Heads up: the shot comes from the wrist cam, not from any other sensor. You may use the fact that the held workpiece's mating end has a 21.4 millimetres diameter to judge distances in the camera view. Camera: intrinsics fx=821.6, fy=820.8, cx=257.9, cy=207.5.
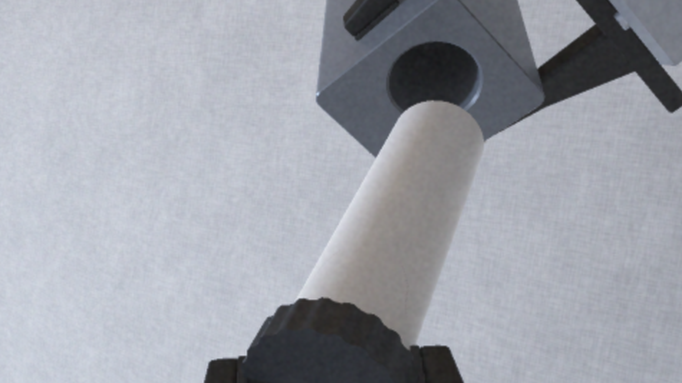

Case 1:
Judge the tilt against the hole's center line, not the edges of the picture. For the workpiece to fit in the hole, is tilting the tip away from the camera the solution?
No
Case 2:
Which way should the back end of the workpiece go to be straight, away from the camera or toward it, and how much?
Away from the camera, 10 degrees.
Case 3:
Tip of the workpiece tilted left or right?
Right
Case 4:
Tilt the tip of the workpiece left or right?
Left
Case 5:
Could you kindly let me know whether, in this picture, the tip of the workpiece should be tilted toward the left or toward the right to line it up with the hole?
The tip should be tilted toward the left.
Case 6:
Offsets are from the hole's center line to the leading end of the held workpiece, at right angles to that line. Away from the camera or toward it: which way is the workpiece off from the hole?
toward
